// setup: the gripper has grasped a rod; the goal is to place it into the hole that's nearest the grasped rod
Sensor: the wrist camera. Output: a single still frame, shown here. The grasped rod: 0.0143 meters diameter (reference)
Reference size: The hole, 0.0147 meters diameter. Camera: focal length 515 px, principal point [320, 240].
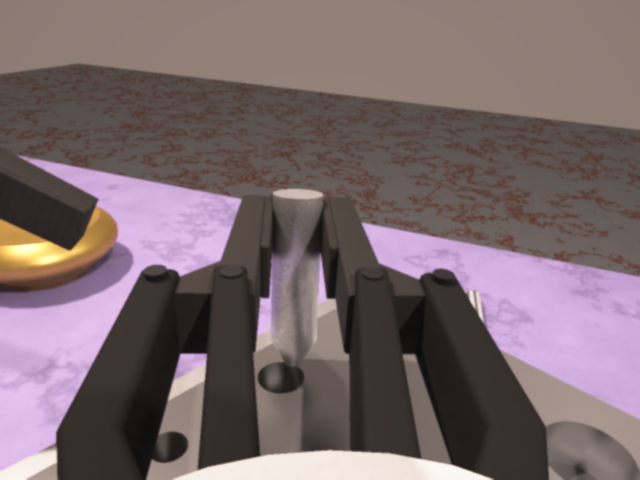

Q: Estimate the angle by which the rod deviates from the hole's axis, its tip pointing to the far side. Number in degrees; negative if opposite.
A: -10
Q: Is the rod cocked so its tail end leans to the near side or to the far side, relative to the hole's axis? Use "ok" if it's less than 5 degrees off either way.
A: Far side
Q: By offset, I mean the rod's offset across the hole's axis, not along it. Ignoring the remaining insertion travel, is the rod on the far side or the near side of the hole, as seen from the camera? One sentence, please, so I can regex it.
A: It is on the far side.
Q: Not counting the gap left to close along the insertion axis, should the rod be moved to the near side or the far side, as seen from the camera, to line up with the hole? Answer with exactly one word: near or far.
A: near
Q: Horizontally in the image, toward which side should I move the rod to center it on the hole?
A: The left.
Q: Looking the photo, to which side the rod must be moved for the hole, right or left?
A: Left
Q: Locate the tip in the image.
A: [292, 362]
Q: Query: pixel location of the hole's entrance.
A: [281, 377]
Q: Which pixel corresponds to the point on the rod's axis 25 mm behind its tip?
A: [295, 288]
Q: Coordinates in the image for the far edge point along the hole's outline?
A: [281, 361]
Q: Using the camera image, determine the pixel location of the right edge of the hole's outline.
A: [304, 377]
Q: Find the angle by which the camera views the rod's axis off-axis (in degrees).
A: 60
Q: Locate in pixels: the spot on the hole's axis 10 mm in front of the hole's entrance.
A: [281, 351]
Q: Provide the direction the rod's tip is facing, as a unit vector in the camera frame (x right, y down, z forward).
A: [-0.04, 0.96, 0.28]
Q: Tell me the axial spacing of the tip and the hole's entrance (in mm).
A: 3.6
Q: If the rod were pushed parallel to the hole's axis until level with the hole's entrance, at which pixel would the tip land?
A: [292, 371]
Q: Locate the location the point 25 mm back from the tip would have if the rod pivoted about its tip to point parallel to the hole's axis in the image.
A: [294, 294]
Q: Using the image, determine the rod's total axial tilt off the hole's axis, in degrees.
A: 10
